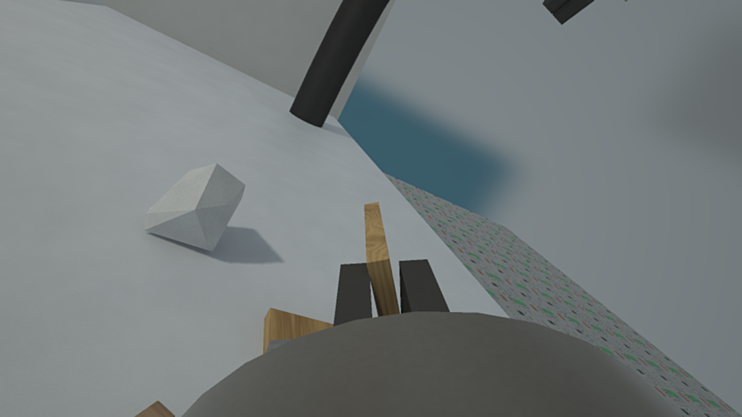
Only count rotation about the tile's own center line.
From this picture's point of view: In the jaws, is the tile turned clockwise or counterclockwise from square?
Counterclockwise

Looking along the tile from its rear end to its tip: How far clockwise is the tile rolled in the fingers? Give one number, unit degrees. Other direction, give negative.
-8

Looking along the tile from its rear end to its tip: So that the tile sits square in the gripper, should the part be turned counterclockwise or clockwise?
Clockwise
